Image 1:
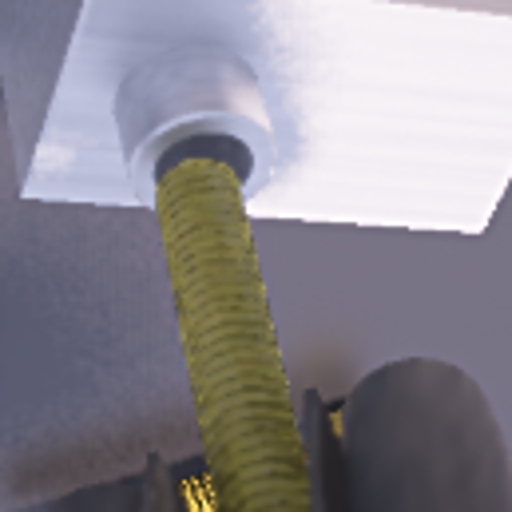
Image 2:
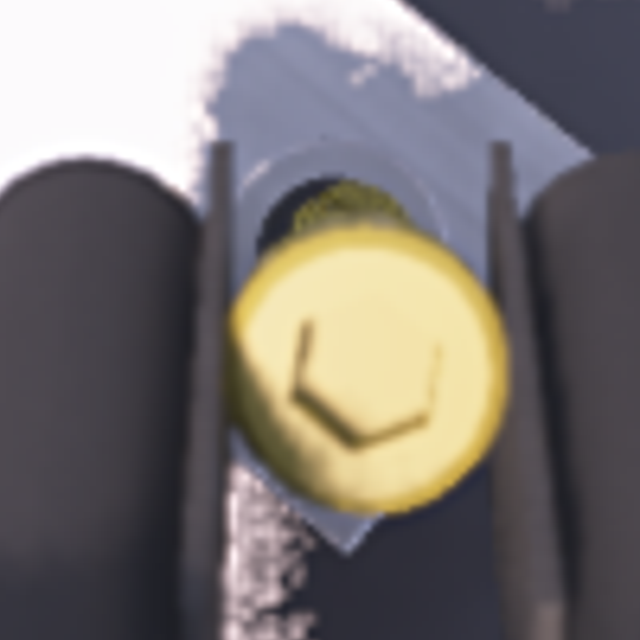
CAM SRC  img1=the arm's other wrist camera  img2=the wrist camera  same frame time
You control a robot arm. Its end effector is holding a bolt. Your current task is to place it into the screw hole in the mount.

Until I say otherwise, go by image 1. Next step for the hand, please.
Swing the bolt's tail end 4° away from the camera, pivoting on its tip. Move the bolt 1 mm right and 1 mm toward the camera. Then slide it straight in.
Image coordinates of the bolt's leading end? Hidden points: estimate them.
(196, 189)
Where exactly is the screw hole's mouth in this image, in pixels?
(203, 169)
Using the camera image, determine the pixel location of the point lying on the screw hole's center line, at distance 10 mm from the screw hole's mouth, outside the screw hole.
(224, 249)
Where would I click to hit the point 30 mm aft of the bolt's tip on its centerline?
(251, 439)
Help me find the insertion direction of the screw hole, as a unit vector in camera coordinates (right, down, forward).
[-0.19, -0.70, 0.69]
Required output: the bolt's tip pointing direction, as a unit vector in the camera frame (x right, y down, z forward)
[-0.16, -0.66, 0.74]
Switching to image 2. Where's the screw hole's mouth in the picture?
(333, 255)
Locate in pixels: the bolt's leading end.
(353, 249)
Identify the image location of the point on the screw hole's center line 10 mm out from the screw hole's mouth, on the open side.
(333, 260)
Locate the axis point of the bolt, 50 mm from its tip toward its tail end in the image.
(364, 366)
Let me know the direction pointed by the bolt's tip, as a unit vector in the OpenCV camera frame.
[0.00, 0.05, 1.00]
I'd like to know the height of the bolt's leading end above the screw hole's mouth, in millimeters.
2 mm
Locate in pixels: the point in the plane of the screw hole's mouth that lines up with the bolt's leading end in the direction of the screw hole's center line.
(353, 248)
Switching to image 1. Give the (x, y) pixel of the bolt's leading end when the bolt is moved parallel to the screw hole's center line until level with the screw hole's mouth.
(193, 176)
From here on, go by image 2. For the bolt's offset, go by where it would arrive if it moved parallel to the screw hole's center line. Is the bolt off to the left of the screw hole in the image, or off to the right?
It's off to the right.
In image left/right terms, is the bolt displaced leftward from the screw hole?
No
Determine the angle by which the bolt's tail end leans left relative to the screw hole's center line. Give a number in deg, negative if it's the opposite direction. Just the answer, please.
0
